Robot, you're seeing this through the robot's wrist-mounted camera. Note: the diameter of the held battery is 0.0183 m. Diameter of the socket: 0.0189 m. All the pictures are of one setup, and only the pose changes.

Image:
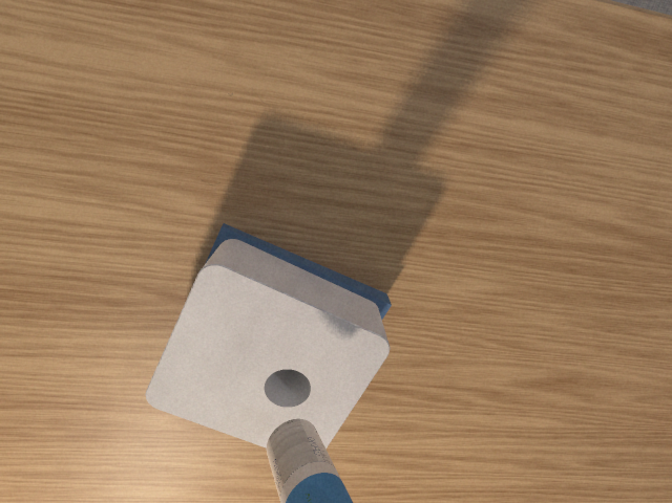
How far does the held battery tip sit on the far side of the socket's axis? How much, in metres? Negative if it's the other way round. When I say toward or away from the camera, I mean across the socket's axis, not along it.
0.0024

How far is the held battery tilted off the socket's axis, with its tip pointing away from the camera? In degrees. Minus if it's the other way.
11

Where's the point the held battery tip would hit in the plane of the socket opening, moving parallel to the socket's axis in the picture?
(296, 393)

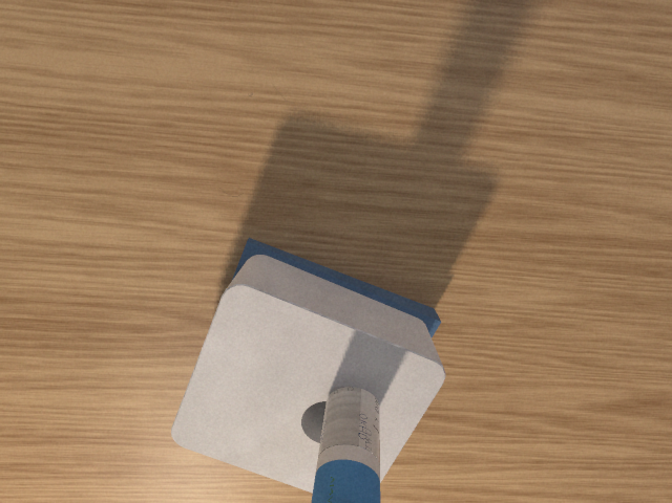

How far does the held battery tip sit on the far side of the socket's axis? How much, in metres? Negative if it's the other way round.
-0.0090

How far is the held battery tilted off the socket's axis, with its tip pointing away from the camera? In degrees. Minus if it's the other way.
-8

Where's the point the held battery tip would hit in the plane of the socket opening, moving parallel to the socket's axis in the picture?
(352, 402)

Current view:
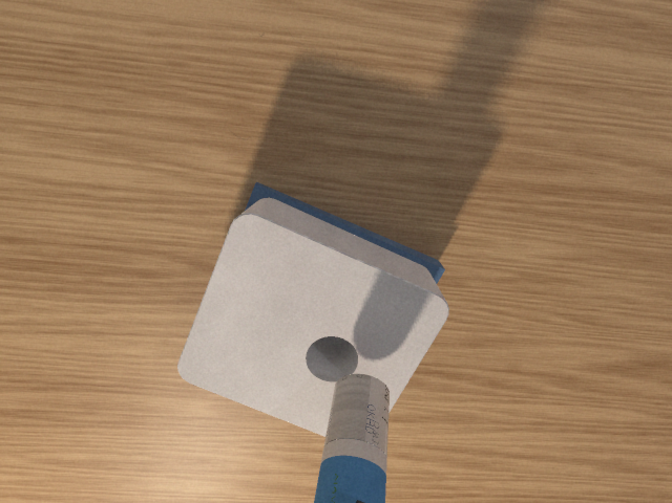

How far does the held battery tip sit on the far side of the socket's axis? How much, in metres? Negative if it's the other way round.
0.0039

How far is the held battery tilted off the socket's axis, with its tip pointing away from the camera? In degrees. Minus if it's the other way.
-18

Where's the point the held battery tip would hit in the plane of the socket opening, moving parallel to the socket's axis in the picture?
(360, 369)

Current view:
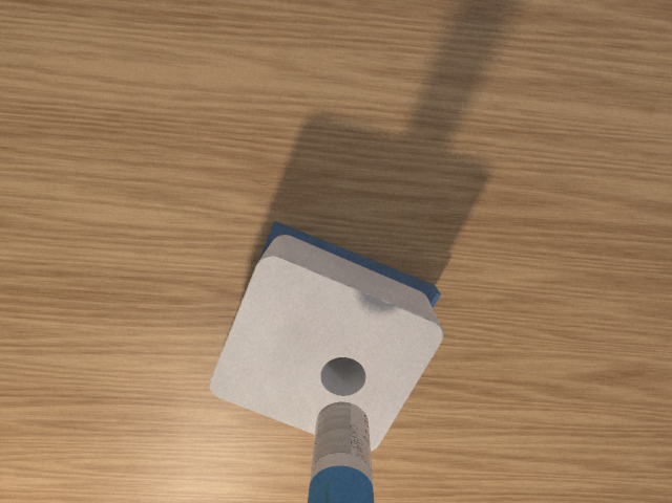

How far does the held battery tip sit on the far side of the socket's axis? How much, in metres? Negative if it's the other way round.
0.0000

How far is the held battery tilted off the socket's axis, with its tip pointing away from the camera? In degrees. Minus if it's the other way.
0

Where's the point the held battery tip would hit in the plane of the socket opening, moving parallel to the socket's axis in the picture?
(343, 376)

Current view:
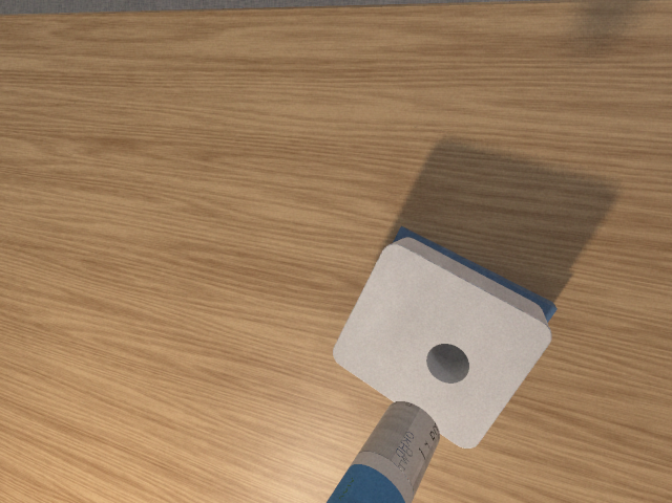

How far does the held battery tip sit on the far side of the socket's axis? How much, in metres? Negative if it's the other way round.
-0.0012

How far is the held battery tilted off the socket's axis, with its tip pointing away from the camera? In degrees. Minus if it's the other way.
-17

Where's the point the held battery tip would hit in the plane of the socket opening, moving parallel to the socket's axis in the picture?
(436, 356)

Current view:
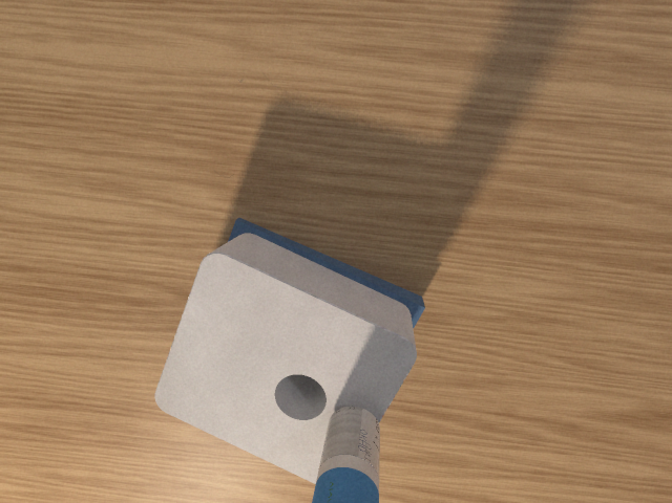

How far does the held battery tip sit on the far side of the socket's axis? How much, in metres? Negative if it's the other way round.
0.0046

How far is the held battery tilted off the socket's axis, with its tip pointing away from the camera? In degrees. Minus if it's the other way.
0

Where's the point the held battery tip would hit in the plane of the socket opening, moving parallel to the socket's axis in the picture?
(354, 422)

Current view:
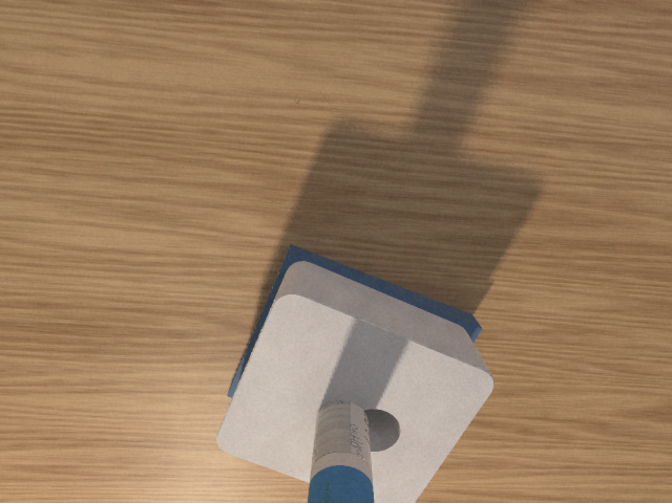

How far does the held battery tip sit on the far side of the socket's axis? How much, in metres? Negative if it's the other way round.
-0.0049

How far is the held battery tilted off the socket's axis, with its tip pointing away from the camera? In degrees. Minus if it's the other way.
0

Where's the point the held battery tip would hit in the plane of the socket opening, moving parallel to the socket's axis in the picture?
(342, 420)

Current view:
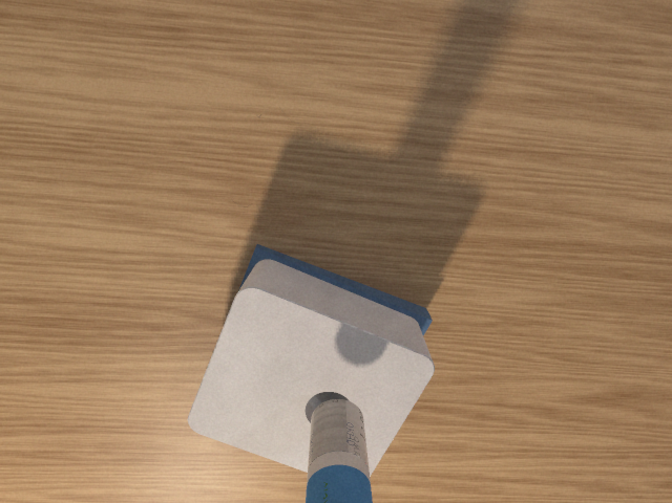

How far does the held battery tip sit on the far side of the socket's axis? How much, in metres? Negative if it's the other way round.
-0.0094

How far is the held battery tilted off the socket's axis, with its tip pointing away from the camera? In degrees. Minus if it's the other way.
-1

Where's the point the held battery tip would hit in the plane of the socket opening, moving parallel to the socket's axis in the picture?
(337, 392)
